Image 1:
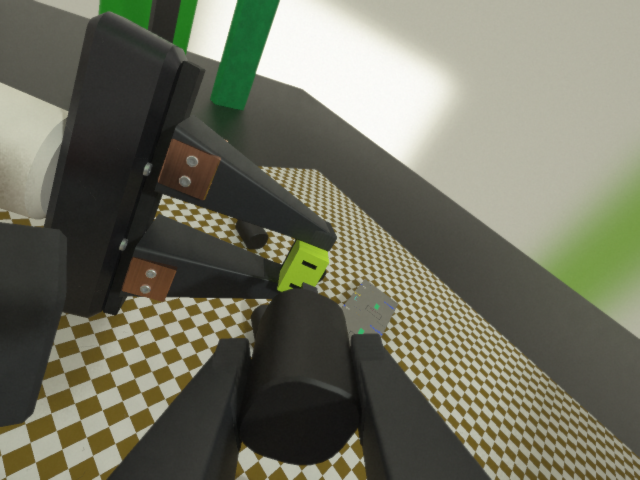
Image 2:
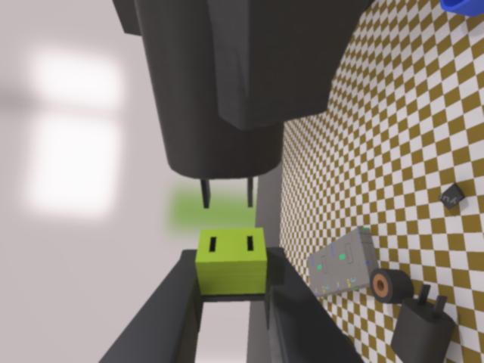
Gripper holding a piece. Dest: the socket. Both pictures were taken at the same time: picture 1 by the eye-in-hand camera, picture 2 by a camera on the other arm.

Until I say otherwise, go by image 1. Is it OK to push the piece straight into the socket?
Yes. It's lined up and straight, so guide it straight in.

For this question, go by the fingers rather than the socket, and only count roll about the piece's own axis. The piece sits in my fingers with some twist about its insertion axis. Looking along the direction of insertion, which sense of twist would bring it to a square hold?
Counterclockwise

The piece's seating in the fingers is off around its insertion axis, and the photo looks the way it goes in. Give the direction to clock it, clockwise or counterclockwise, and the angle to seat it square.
counterclockwise, 28°

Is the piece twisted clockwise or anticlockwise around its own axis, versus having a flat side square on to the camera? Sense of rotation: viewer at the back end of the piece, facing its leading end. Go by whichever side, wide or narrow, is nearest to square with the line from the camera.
clockwise
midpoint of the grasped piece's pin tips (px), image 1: [302, 298]
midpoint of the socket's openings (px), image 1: [302, 276]
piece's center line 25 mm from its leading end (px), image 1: [301, 341]
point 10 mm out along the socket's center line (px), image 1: [302, 288]
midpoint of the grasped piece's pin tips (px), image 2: [228, 202]
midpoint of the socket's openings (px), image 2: [231, 243]
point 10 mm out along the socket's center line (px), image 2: [230, 221]
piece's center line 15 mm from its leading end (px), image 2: [226, 157]
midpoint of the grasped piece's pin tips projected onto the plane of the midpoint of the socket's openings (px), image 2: [231, 244]
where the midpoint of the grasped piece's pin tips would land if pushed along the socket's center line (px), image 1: [302, 276]
